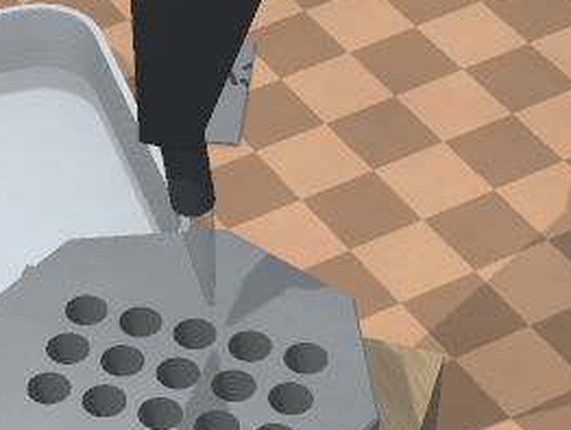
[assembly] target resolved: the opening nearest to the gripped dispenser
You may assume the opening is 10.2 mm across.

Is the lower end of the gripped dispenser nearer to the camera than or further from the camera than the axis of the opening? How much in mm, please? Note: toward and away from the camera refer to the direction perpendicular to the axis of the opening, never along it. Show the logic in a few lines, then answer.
Lower end at [210, 304], opening at [194, 333]
Gap along the axis ≈ 10.1 mm
Pushed straight in, it lands at [210, 335]
Its miss has a component of 1.3 px nearer to the camera
Scale that way ≈ 3.04 px/mm
Offset = 1.3 / 3.04 = 0.4 mm
So: 0.4 mm nearer

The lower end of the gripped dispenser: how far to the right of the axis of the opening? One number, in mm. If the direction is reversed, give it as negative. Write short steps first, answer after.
Lower end at [210, 304], opening at [194, 333]
Gap along the axis ≈ 10.1 mm
Pushed straight in, it lands at [210, 335]
Its miss has a component of 15.7 px to the right
Scale that way ≈ 4.31 px/mm
Offset = 15.7 / 4.31 = 3.6 mm
So: +3.6

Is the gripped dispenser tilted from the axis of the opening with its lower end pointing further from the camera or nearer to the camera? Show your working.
Lower end at [210, 304]
30 mm back along its center line: [193, 204]
If it were straight, that would be at [212, 206]
The difference has a component of 3.1 px further from the camera
At about 3.02 px/mm, that's 3.1 / 3.02 = 1.0 mm
Its top leans asin(1.0 / 30) = 2° that way, so its lower end points nearer to the camera
So: nearer

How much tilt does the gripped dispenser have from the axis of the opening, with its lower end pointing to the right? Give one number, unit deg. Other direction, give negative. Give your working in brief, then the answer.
Lower end at [210, 304]
30 mm back along its center line: [193, 204]
If it were straight, that would be at [212, 206]
The difference has a component of 18.5 px to the left
At about 4.54 px/mm, that's 18.5 / 4.54 = 4.1 mm
Its top leans asin(4.1 / 30) = 8° that way, so its lower end points to the right
So: +8
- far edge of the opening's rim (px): [195, 318]
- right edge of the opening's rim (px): [216, 334]
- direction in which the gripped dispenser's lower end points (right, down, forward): [0.18, 0.75, 0.64]
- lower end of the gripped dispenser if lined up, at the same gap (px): [195, 302]
